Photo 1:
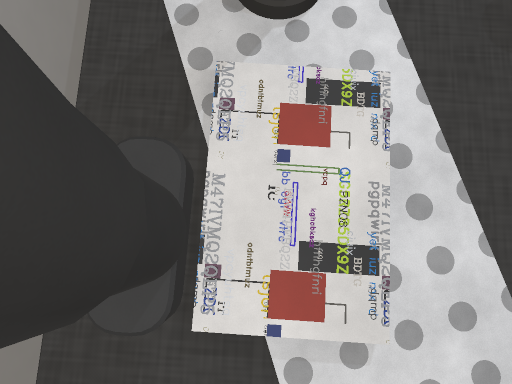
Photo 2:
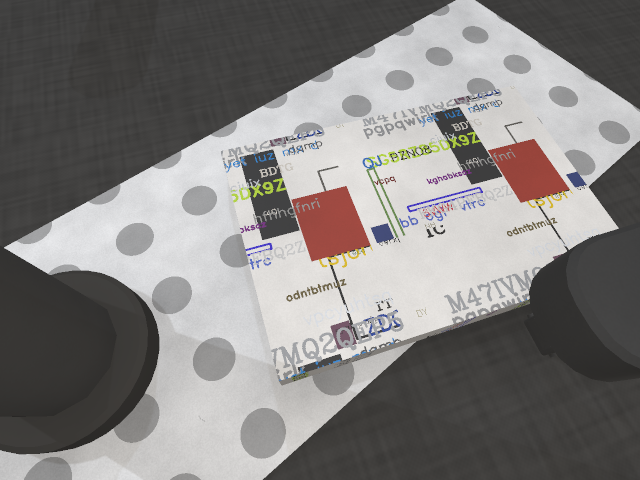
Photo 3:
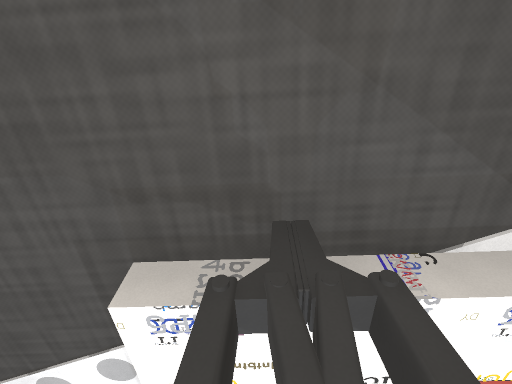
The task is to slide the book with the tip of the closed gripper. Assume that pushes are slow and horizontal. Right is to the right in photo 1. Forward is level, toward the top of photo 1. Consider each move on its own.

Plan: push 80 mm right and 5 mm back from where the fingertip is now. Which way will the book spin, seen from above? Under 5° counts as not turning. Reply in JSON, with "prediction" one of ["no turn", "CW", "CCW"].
{"prediction": "CCW"}

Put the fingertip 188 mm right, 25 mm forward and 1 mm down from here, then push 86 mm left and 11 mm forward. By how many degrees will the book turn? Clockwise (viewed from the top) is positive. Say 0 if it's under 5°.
0

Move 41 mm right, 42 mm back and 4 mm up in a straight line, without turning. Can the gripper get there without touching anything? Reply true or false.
false

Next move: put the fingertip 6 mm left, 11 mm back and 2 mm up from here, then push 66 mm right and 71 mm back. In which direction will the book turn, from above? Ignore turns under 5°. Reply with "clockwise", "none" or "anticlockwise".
anticlockwise

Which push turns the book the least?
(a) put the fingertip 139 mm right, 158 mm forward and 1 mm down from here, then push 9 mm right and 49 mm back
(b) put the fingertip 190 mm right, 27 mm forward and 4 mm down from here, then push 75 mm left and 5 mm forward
(b)

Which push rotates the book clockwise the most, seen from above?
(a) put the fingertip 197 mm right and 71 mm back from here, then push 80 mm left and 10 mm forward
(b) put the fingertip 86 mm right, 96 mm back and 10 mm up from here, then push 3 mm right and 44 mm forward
(a)

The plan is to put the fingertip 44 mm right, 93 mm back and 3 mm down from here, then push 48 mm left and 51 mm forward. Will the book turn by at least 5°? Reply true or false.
true

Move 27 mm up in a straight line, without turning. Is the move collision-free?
Yes

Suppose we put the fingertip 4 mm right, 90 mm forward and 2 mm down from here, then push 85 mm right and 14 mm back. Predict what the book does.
It slides, and turns clockwise by about 20° (seen from above).

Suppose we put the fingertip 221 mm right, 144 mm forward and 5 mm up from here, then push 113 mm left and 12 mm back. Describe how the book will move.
It slides, and turns counterclockwise by about 25° (seen from above).

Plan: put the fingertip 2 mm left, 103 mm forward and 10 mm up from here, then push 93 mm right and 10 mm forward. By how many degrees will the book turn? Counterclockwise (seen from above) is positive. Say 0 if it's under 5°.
-26
